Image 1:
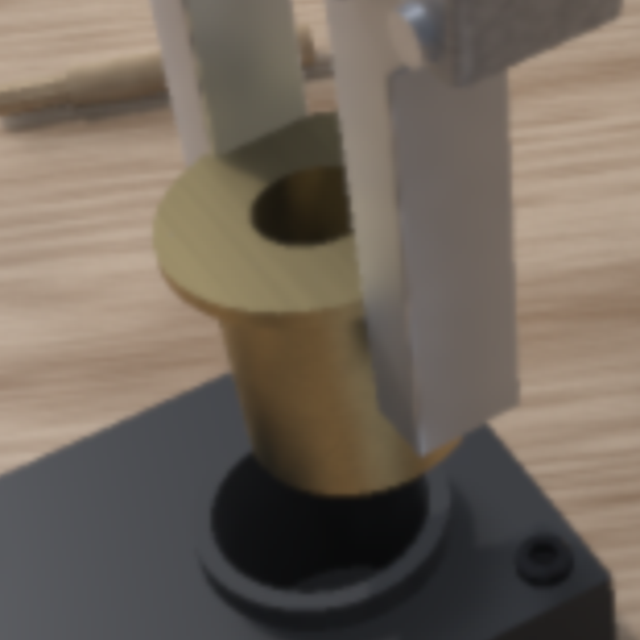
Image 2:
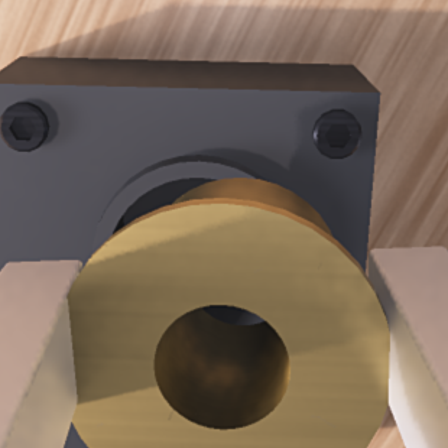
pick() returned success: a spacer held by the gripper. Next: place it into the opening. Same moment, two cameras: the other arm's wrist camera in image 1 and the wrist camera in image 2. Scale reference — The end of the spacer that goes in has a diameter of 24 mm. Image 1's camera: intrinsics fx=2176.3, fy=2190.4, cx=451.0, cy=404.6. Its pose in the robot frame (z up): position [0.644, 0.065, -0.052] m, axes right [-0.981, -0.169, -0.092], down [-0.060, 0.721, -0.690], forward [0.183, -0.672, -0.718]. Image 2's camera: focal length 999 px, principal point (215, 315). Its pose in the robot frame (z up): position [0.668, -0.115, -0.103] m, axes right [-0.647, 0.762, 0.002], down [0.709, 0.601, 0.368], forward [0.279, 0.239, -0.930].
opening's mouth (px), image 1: (320, 506)
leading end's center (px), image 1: (360, 414)
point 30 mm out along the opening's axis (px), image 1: (280, 312)
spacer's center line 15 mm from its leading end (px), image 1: (336, 304)
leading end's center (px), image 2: (240, 275)
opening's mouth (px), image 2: (197, 265)
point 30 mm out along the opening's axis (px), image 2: (193, 353)
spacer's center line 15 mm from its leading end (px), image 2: (231, 321)
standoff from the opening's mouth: 16.8 mm
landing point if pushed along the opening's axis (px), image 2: (237, 234)
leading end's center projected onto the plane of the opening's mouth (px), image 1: (379, 519)
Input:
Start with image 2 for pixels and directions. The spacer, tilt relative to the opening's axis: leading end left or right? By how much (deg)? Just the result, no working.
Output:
5° right
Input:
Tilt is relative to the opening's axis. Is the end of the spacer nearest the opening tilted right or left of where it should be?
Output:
right
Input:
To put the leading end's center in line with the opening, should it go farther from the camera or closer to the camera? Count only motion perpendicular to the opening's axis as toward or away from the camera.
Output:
farther
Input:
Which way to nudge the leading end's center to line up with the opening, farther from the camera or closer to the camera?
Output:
farther
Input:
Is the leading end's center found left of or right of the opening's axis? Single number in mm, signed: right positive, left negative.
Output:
5.6
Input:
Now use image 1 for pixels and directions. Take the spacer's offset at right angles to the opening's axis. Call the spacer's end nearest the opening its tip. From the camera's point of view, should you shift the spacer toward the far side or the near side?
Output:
The far side
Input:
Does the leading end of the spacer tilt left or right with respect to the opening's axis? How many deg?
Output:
2° right
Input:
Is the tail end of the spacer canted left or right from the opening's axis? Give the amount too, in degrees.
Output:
2° left
